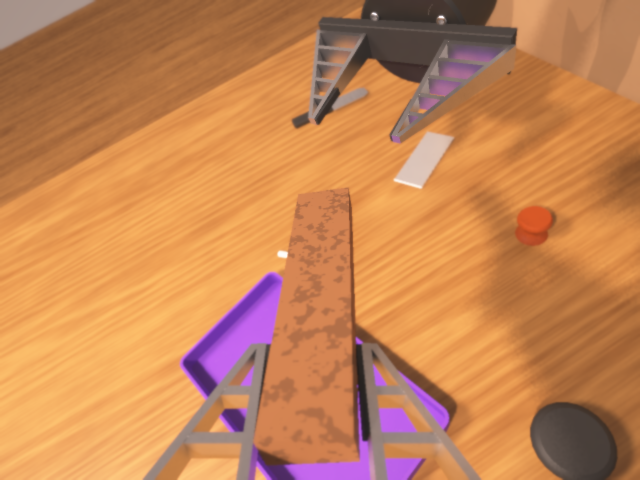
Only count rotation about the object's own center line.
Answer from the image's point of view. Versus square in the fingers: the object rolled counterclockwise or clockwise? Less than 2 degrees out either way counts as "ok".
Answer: counterclockwise
